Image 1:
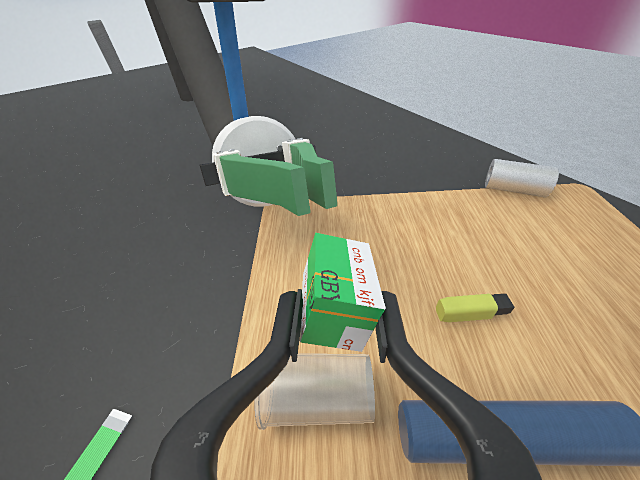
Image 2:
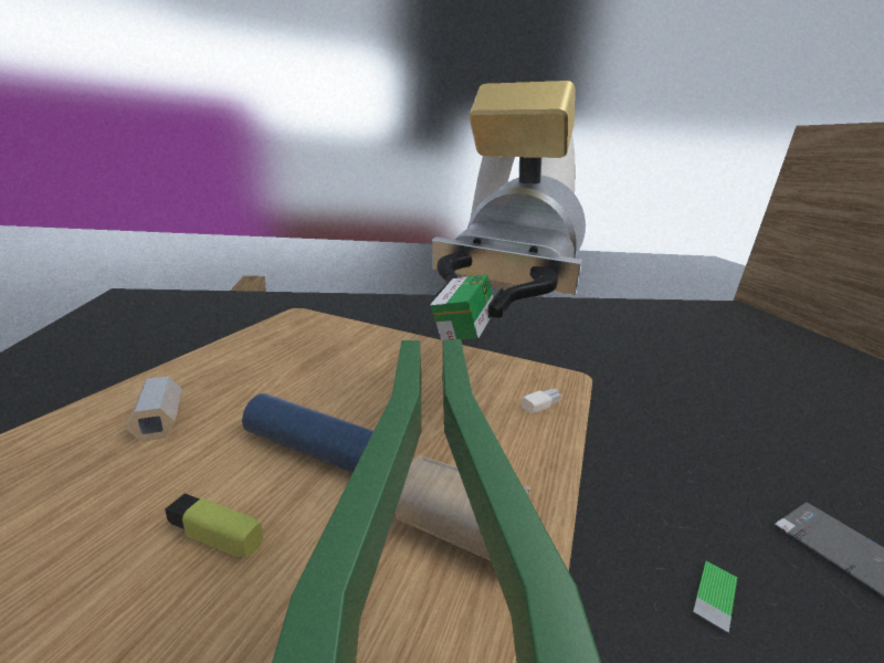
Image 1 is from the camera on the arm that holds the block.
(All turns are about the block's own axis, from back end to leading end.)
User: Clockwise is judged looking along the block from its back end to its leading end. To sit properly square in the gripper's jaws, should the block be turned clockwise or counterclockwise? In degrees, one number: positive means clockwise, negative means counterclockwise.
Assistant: -17

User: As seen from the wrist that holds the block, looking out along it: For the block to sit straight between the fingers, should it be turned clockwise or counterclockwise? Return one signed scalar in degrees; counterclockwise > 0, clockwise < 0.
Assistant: 17

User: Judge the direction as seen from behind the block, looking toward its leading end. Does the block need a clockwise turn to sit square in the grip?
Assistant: no

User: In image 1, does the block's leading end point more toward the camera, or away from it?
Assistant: away
